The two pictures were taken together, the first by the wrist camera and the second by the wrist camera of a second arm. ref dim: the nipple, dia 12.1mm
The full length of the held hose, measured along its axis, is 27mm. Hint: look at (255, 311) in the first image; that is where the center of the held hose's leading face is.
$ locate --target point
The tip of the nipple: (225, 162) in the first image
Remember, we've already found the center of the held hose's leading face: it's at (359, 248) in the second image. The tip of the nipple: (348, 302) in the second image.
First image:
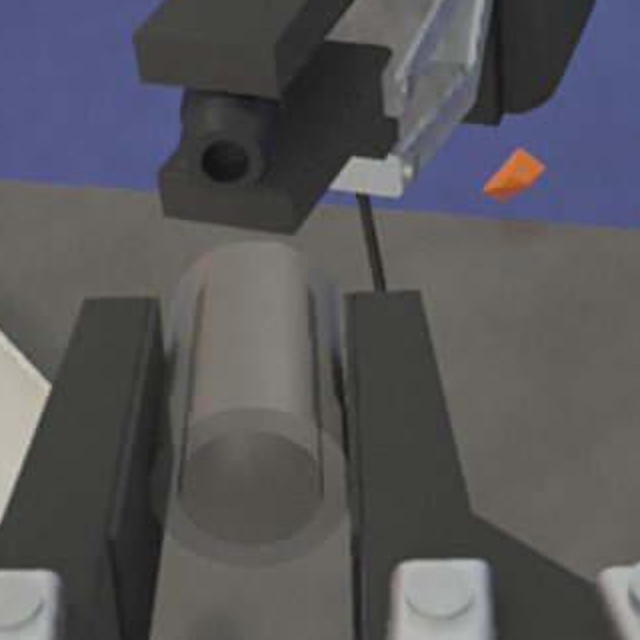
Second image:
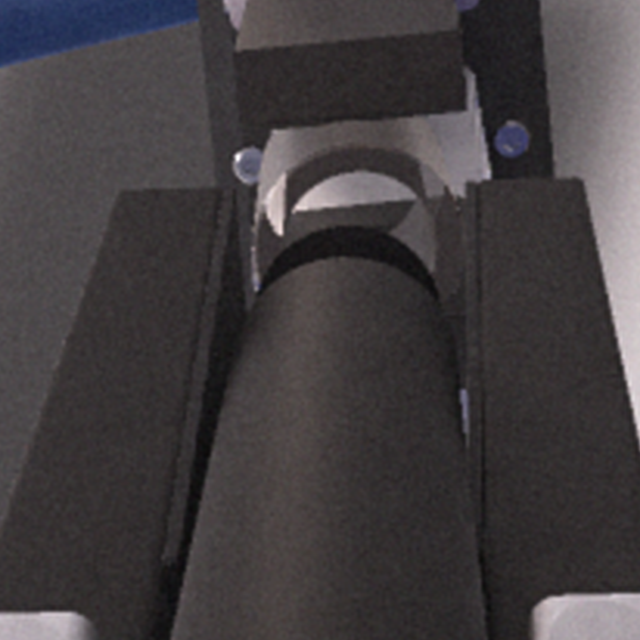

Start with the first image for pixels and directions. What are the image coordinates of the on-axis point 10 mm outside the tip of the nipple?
(220, 204)
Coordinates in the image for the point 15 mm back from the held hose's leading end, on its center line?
(253, 400)
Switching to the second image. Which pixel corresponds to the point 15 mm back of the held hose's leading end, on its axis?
(355, 207)
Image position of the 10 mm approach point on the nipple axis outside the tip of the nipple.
(350, 261)
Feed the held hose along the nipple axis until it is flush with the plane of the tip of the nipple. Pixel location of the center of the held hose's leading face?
(354, 376)
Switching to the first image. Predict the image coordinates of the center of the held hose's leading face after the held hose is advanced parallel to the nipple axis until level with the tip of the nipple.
(265, 160)
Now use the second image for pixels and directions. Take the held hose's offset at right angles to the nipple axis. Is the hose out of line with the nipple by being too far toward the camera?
No
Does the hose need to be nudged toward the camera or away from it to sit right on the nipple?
Toward it
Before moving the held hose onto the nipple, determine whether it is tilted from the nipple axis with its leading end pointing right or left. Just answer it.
right
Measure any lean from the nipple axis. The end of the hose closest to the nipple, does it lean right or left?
It leans right.
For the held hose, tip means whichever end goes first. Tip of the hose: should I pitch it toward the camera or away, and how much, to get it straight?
Away, 2°
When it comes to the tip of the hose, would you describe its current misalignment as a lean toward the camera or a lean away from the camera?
Toward
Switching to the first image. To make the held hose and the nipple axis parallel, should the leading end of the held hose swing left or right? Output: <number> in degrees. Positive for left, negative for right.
-1
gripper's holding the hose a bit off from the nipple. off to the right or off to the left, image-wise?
to the right
